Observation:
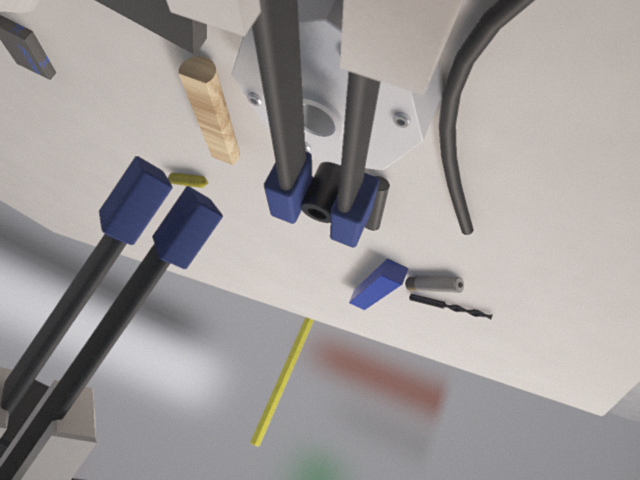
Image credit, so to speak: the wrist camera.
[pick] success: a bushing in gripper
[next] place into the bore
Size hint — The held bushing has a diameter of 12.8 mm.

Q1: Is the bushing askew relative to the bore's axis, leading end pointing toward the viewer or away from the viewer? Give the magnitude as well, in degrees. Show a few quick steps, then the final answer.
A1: If it were straight, the bushing would be seen about 61° from end-on
It's seen about 62° from end-on
Its rear end leans 62 - 61 = 1° away from the viewer, so its leading end points toward the viewer
So: 1° toward

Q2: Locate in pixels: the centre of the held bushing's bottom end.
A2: x=335, y=172

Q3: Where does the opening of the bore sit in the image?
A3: x=314, y=121

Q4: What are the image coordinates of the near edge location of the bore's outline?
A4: x=318, y=109

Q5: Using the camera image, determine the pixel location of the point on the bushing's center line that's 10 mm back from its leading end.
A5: x=324, y=196

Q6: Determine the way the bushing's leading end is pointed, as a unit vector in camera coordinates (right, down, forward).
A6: [0.38, -0.86, 0.33]

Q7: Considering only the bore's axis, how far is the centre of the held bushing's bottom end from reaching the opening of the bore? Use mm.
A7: 14.4 mm

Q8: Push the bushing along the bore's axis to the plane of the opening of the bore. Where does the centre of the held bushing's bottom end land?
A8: x=350, y=141

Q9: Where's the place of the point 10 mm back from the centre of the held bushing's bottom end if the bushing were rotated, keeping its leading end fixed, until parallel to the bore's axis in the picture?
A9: x=324, y=196
